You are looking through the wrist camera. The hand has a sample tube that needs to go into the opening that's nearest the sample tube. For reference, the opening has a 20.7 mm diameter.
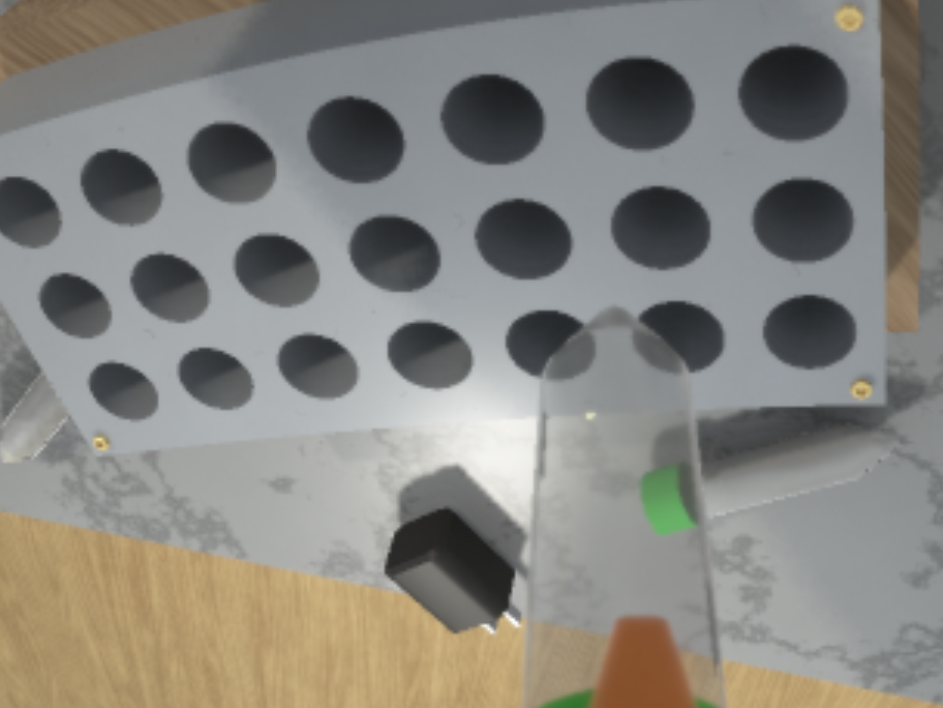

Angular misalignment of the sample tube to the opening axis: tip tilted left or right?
Left

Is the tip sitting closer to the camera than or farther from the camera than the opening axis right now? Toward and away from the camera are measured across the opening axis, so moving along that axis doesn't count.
Closer

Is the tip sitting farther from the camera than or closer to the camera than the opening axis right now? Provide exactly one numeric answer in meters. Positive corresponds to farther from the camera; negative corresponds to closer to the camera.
-0.0013

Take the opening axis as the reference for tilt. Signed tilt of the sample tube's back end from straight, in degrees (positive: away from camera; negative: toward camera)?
-7°

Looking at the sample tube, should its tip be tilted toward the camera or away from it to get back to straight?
toward
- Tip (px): x=613, y=321
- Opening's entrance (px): x=639, y=104
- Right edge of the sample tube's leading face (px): x=630, y=323
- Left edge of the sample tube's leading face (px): x=596, y=318
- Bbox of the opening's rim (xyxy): [586, 56, 694, 150]
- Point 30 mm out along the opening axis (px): x=623, y=181
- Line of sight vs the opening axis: 27°
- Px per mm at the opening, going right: 5.3
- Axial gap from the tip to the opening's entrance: 0.0708 m
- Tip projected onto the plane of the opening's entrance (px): x=654, y=101
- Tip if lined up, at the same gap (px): x=594, y=324
